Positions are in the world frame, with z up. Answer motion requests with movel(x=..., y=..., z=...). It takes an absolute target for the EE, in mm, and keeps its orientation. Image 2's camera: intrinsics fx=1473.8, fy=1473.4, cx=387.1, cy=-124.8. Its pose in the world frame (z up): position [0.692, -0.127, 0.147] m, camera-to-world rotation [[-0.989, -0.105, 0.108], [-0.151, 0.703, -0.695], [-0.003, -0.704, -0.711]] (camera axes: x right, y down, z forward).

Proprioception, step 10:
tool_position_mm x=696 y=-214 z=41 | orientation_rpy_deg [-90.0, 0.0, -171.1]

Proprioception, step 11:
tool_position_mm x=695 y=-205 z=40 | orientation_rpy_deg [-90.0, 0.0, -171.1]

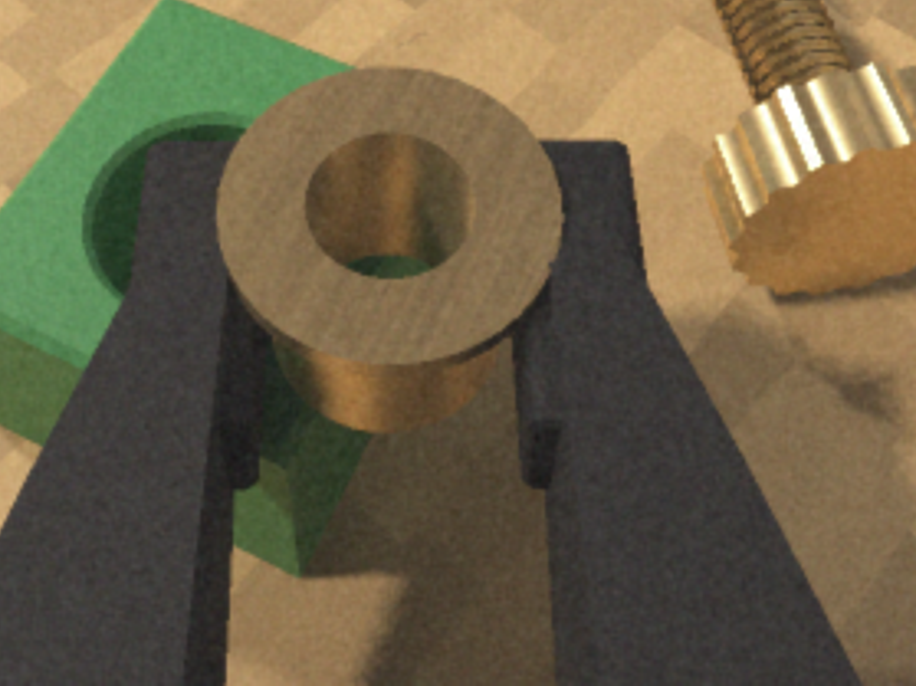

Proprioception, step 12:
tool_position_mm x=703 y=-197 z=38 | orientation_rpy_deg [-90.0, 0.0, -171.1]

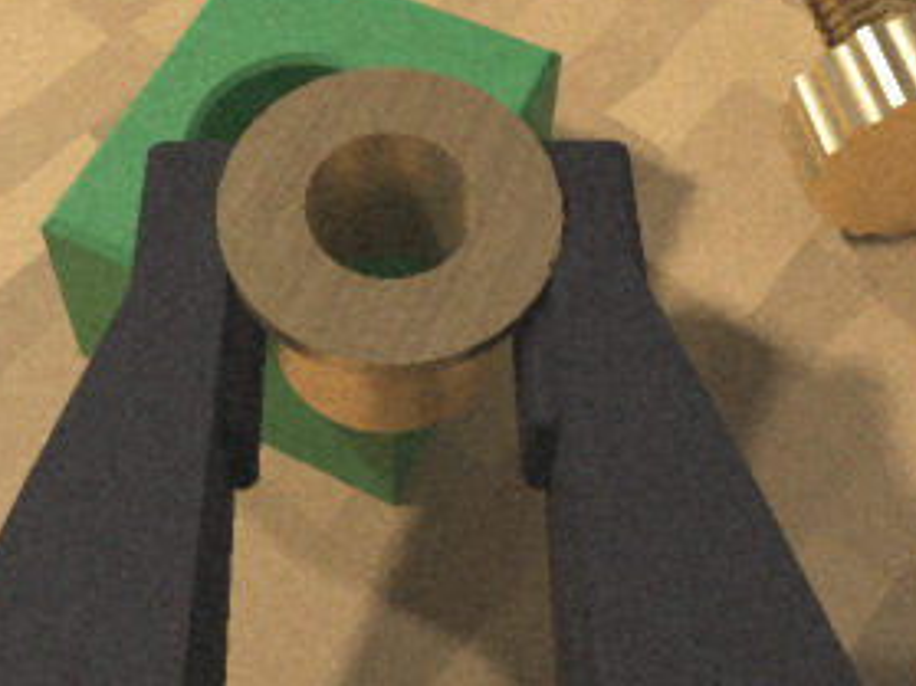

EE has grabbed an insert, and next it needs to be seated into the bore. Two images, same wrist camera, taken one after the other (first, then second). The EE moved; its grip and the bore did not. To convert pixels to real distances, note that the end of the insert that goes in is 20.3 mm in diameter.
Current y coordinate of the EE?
-197
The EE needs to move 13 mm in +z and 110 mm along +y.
movel(x=703, y=-87, z=51)
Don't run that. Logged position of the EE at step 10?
x=696 y=-214 z=41
